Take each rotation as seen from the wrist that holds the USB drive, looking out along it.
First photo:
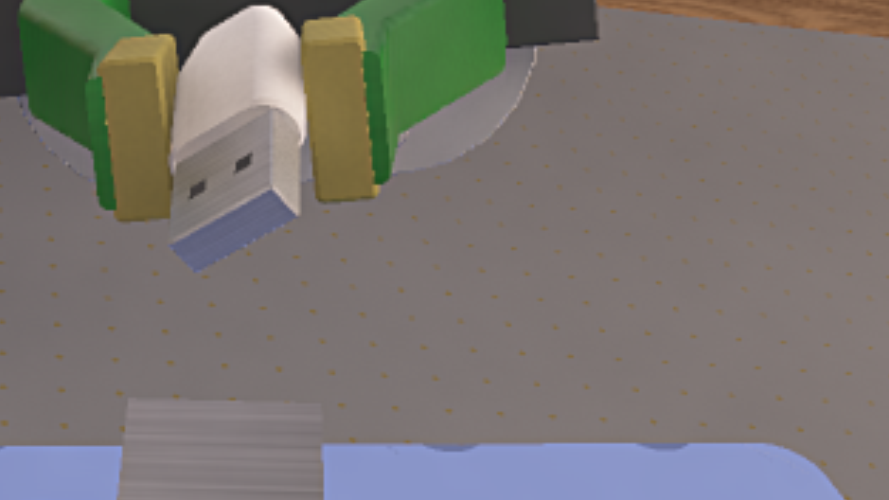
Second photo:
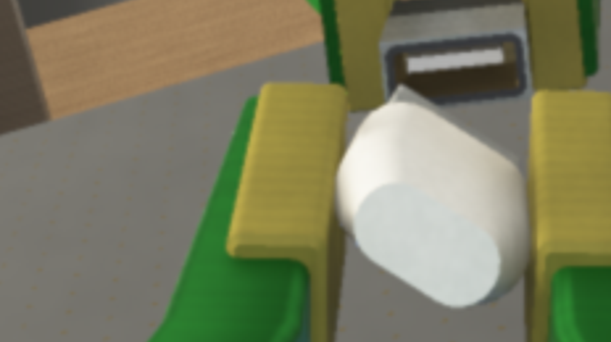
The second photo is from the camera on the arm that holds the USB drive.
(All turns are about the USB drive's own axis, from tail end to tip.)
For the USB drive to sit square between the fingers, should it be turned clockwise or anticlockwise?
Anticlockwise
